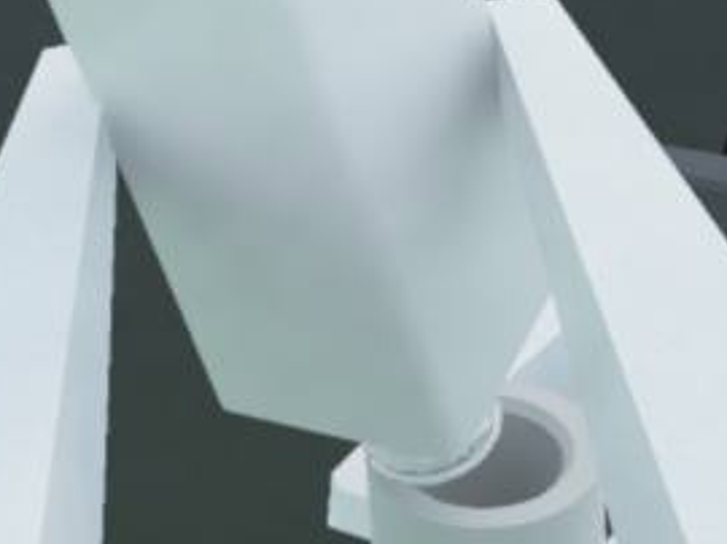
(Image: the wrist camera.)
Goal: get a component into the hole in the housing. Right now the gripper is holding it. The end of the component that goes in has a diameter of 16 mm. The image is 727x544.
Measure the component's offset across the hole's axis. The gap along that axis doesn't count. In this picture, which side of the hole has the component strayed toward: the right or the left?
It has strayed toward the left.
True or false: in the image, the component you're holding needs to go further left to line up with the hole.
False
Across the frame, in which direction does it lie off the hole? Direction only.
left
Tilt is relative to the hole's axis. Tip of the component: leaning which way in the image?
Right
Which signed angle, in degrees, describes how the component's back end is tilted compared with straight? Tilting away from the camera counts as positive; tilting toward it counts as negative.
-11.0°
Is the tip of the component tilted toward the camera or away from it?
away
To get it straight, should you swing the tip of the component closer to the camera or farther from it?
closer
